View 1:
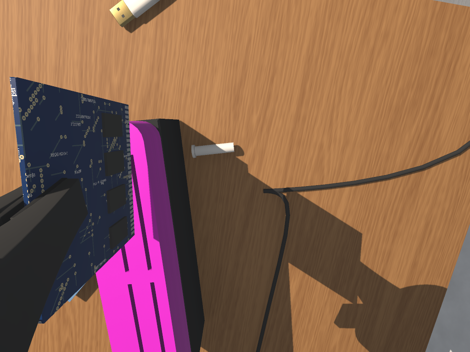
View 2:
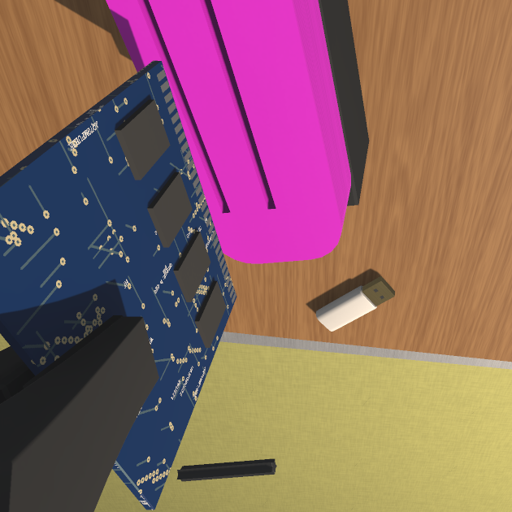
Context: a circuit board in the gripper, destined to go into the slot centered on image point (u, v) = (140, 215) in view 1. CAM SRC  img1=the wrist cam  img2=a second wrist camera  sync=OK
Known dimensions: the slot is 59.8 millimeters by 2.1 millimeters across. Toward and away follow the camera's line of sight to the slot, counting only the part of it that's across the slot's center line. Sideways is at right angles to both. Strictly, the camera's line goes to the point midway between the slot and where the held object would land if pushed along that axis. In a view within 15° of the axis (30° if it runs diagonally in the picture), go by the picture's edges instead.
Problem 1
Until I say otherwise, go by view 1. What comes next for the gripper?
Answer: Roll the circuit board 6 degrees counterclockwise, as seen from its rear end. Shift the circuit board 1.0 mm right and 22.6 mm down in the image. Then guide it straight in.
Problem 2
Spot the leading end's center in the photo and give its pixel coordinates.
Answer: (130, 172)
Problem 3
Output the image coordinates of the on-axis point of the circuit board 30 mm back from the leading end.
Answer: (94, 185)
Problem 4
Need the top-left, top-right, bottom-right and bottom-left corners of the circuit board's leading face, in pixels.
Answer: (125, 106), (128, 107), (134, 232), (131, 232)
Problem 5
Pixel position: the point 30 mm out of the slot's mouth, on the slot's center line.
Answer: (113, 241)
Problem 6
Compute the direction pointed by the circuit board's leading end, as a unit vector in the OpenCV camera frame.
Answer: [0.02, -0.16, 0.99]
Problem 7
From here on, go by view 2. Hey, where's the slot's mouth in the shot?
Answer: (177, 87)
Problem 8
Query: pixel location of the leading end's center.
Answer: (202, 199)
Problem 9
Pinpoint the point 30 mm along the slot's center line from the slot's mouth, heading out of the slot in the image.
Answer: (109, 141)
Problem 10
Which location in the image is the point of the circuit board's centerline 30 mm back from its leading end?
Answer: (153, 281)
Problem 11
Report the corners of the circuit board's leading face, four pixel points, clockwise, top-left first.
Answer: (155, 65), (163, 65), (236, 293), (230, 293)
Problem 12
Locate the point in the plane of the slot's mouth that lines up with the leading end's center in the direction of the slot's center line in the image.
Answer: (212, 186)
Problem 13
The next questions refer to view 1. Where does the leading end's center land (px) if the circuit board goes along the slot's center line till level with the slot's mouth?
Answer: (135, 169)
